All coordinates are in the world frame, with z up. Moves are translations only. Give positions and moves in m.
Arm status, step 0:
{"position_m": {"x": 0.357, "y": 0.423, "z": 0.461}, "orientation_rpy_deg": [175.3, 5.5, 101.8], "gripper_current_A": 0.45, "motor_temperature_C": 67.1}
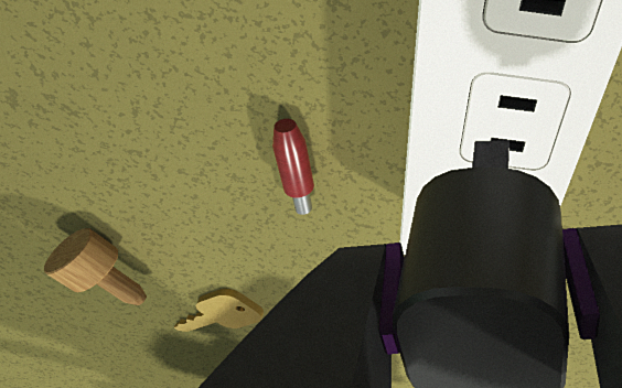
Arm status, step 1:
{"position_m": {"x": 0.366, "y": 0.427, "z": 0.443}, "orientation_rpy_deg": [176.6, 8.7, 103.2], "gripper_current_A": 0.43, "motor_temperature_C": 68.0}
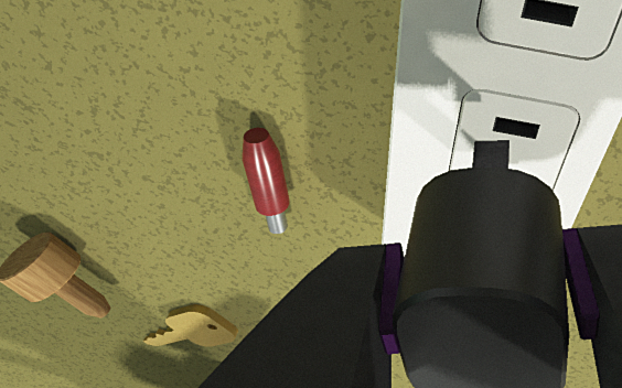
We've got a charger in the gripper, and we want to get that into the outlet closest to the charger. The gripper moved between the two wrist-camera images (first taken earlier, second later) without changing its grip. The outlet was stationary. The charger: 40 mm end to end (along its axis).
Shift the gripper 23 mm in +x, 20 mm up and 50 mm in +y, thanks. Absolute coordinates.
{"x": 0.389, "y": 0.477, "z": 0.463}
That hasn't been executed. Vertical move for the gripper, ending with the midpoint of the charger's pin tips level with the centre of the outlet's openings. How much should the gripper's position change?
{"x": 0.000, "y": 0.000, "z": -0.005}
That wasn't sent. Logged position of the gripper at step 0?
{"x": 0.357, "y": 0.423, "z": 0.461}
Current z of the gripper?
0.443
